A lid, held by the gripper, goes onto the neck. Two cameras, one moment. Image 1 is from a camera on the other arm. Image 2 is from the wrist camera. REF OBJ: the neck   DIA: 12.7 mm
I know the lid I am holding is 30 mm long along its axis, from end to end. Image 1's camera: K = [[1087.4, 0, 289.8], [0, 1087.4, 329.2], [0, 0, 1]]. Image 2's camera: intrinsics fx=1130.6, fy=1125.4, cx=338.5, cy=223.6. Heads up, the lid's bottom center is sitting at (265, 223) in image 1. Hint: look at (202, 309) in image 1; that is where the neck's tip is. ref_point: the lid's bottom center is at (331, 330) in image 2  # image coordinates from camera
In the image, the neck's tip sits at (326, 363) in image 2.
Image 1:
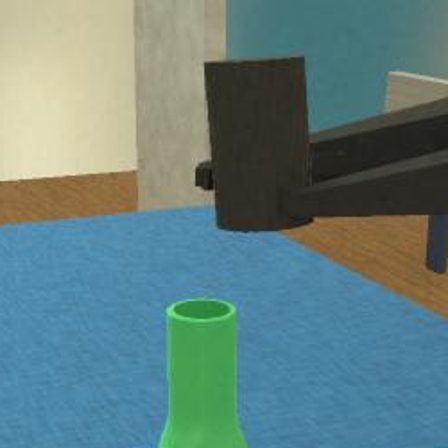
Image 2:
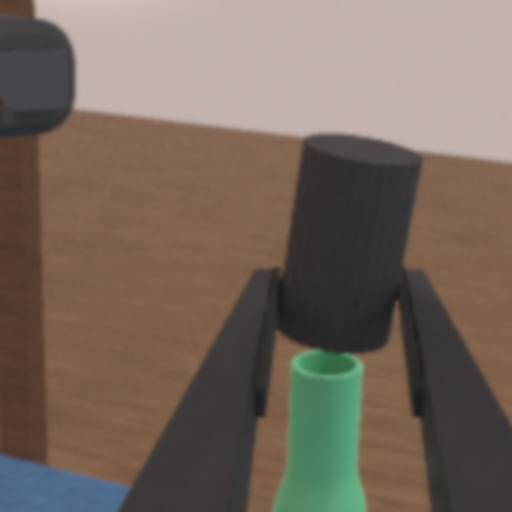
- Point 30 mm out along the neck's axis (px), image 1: (201, 145)
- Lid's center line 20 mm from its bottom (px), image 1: (258, 116)
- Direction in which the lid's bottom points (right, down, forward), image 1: [0.06, 0.96, 0.27]
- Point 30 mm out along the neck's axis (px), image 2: (334, 200)
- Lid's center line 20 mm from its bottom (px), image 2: (352, 212)
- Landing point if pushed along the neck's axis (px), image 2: (328, 405)
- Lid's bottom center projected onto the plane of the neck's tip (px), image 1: (264, 288)
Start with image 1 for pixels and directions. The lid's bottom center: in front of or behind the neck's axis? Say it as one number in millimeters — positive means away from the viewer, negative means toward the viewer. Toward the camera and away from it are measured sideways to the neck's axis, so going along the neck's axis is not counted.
12.6
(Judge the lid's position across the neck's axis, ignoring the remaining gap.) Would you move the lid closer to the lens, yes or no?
Yes
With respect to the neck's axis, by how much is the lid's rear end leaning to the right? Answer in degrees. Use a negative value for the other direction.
-5
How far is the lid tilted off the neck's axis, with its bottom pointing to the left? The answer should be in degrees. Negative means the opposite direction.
-5
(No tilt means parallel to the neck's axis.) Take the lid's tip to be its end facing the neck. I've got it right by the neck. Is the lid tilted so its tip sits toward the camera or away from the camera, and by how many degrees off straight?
Tip toward the camera, 5°
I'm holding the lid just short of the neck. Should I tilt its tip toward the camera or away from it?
Away from the camera.
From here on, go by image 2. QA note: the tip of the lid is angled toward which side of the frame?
Left
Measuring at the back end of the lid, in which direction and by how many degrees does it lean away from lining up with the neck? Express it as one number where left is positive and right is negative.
-7°
